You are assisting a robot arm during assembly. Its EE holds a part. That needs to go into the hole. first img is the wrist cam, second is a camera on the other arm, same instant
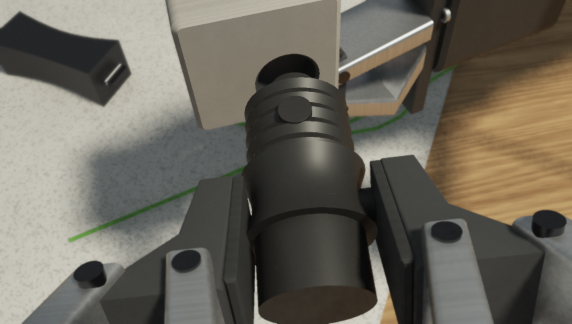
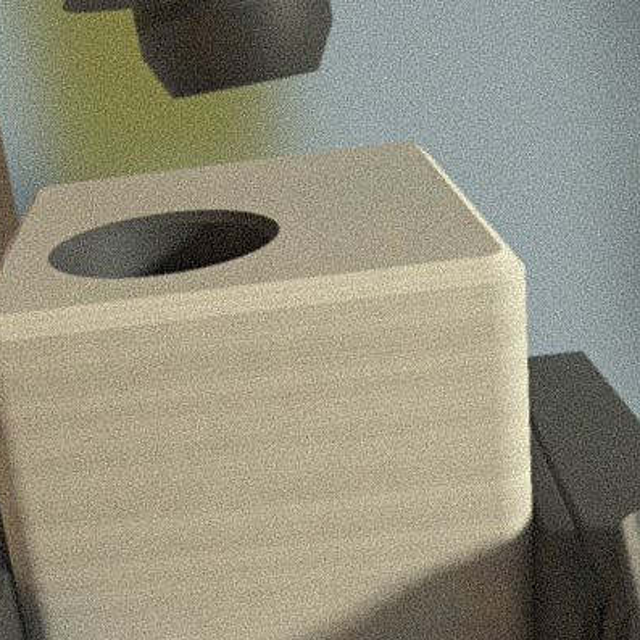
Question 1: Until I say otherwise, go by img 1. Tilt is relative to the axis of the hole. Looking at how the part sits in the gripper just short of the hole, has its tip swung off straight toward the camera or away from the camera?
Its tip has swung 1.8° toward the camera.
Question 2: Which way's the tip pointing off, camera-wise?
Toward the camera.
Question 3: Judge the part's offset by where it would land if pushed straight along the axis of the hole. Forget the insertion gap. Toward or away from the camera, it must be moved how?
Away from the camera
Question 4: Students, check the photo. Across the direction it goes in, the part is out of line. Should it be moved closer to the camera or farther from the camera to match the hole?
Farther
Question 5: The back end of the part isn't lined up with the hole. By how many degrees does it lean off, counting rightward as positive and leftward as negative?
-10.5°
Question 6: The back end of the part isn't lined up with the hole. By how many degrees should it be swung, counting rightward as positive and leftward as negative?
+10.5°
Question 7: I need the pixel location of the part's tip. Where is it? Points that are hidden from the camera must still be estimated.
(292, 88)
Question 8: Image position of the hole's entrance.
(287, 80)
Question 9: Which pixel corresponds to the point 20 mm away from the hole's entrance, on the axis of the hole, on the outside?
(308, 137)
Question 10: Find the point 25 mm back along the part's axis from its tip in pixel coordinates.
(303, 178)
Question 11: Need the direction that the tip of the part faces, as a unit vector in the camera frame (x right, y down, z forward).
[-0.08, -0.83, 0.55]
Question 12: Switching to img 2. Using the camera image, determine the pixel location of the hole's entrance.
(163, 241)
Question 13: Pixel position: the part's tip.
(245, 84)
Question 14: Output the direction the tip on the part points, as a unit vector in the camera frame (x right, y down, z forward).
[0.19, 0.96, 0.20]
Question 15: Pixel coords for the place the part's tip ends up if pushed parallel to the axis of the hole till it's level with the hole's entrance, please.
(260, 225)
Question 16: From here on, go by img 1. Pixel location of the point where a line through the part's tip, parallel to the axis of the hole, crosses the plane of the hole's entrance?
(282, 59)
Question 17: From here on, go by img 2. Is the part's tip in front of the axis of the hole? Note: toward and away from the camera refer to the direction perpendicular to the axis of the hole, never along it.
no
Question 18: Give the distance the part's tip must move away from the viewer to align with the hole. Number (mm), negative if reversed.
-0.9
